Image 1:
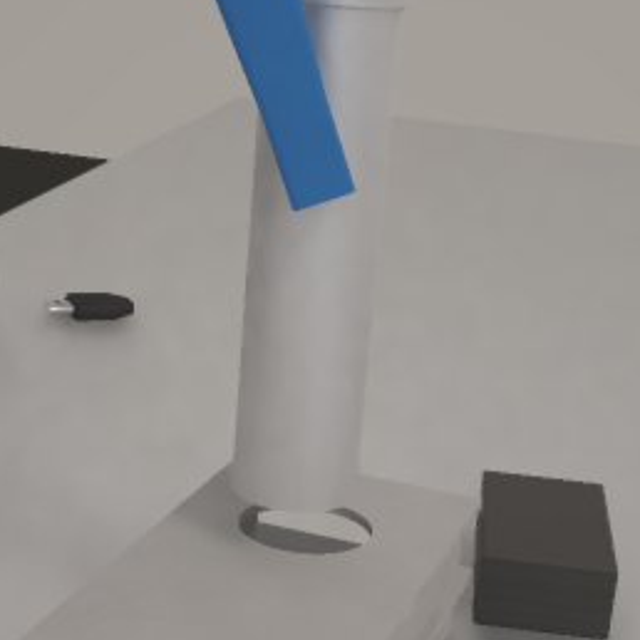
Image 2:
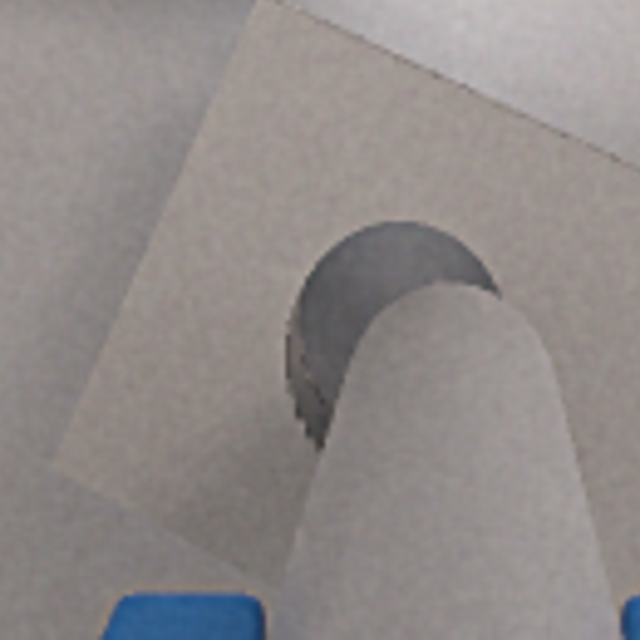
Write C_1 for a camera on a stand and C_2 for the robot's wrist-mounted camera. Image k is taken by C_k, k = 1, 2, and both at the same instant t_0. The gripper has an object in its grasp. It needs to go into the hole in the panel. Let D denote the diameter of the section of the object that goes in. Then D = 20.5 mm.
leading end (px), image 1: (293, 488)
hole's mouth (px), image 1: (305, 525)
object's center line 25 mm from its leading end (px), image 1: (305, 343)
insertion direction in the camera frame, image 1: [-0.10, 0.95, 0.30]
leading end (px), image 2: (450, 409)
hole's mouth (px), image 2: (398, 351)
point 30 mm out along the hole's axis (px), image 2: (387, 440)
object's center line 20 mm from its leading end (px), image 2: (448, 481)
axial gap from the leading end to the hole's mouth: 8.8 mm
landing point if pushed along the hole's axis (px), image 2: (449, 385)
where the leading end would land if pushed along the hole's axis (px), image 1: (289, 537)
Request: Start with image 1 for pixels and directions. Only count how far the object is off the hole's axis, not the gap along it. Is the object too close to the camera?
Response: Yes.
